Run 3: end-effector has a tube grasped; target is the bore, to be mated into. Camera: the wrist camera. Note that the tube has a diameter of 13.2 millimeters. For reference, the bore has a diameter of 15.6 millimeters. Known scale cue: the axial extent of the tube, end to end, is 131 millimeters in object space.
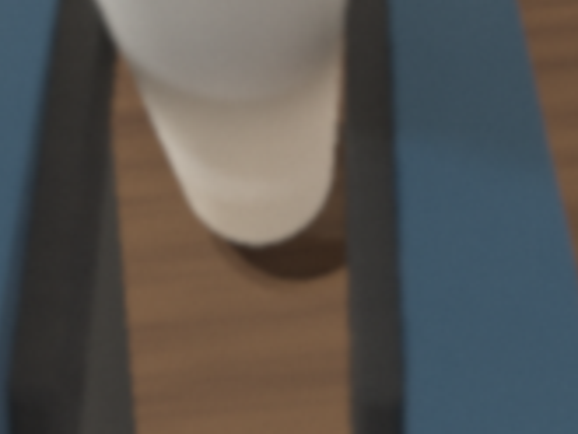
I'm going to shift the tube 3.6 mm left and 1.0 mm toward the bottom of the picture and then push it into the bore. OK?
Not yet. That move goes the wrong way. Shift the tube 3.6 mm right and 1.0 mm toward the bottom of the picture. Then slide it straight in.
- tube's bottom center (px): (256,166)
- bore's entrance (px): (298,194)
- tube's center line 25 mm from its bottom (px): (250,131)
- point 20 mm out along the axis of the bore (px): (297,171)
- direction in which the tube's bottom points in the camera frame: [0.00, 0.31, 0.95]
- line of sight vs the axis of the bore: 5.5°
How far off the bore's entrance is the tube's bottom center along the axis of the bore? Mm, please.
Can't tell exactly from nearly end-on: about 0 to 19 mm. A look from the side would help.
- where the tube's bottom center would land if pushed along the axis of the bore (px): (259,182)
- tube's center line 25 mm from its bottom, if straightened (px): (250,131)
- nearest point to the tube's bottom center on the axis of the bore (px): (298,178)
